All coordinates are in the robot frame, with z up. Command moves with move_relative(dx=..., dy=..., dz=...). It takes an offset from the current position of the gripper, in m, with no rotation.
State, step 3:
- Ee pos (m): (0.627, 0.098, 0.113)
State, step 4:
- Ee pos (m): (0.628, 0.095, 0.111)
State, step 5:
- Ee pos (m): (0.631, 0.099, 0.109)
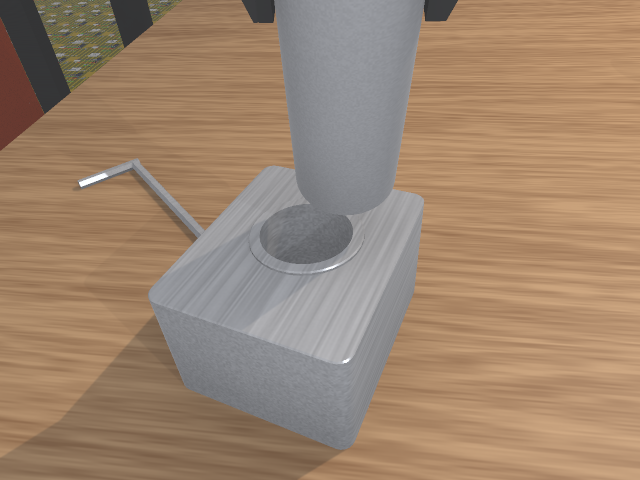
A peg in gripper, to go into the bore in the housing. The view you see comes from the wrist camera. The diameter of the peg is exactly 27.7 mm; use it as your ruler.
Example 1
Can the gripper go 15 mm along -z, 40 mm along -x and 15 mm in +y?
move_relative(dx=-0.040, dy=0.015, dz=-0.015)

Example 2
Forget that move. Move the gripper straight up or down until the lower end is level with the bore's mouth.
move_relative(dx=0.000, dy=0.000, dz=-0.016)

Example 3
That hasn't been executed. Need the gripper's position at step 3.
(0.627, 0.098, 0.113)

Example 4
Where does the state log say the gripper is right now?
(0.631, 0.099, 0.109)
